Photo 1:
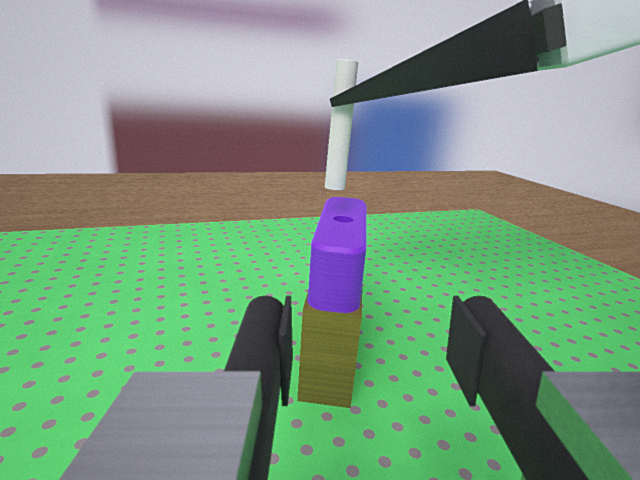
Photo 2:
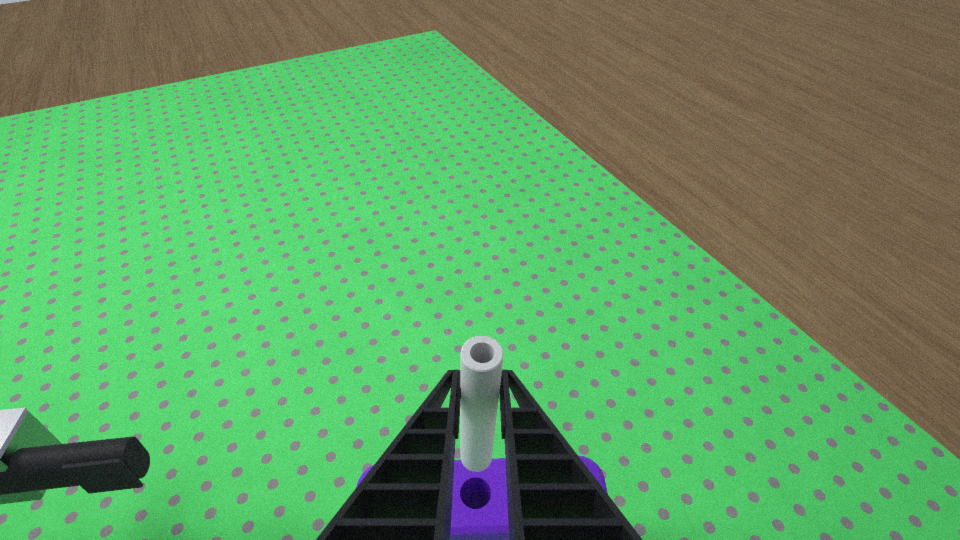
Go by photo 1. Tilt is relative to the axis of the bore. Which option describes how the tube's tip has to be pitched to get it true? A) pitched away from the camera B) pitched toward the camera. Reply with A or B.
A

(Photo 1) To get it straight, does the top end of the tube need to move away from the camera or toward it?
Toward

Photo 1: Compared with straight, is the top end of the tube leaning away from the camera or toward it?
Away

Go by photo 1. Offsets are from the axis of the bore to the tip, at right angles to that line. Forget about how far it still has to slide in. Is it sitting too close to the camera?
No

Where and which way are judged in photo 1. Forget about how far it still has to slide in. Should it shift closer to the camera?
Yes

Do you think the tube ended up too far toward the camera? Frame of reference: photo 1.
No

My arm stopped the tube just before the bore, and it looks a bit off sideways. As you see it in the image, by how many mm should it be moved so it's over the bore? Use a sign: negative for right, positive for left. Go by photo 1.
-6.0 mm
